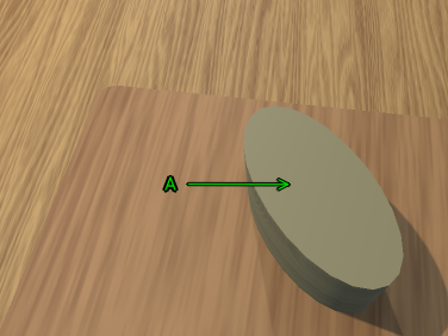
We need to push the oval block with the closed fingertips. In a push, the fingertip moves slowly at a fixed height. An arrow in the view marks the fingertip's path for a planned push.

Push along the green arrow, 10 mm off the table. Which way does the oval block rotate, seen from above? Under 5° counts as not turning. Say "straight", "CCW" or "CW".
CW
